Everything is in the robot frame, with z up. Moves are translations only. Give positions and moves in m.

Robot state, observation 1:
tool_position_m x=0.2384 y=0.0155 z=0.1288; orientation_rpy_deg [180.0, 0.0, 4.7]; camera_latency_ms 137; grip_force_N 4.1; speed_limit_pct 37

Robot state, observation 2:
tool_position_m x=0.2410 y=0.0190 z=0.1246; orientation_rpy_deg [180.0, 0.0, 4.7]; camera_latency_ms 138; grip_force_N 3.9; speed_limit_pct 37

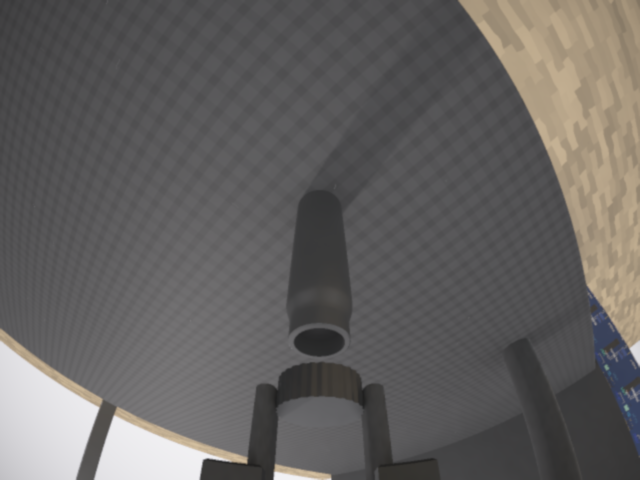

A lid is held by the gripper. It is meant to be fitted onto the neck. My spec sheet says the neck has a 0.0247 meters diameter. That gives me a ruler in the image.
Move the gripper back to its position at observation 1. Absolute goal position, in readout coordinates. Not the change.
x=0.2384 y=0.0155 z=0.1288
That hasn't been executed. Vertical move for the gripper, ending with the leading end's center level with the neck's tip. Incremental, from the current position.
x=0.0000 y=0.0000 z=-0.0175
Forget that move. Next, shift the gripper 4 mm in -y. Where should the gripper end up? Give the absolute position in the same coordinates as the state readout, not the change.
x=0.2410 y=0.0150 z=0.1246
